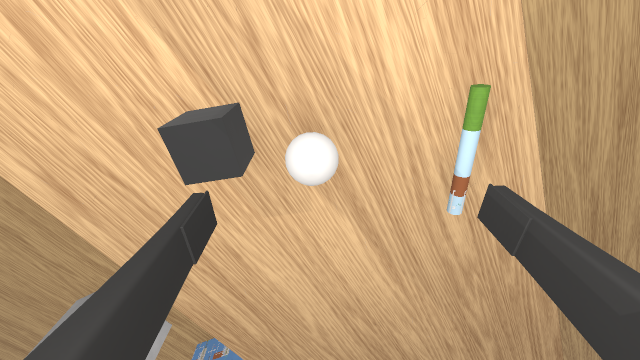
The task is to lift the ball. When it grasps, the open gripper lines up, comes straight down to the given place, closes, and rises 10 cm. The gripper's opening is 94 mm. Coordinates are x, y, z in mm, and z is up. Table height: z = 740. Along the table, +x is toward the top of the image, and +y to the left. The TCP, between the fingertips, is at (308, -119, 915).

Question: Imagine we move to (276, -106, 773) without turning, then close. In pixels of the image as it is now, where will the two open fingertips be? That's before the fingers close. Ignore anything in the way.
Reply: (261, 143) and (365, 141)

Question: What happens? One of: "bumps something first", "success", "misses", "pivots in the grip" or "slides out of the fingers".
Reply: slides out of the fingers

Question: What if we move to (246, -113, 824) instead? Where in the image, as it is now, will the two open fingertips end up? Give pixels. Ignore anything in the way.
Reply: (262, 204) and (383, 201)

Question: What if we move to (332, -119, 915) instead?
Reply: (196, 141) and (507, 134)

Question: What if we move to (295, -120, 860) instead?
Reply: (253, 168) and (420, 164)

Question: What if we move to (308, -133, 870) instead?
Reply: (272, 155) and (459, 150)
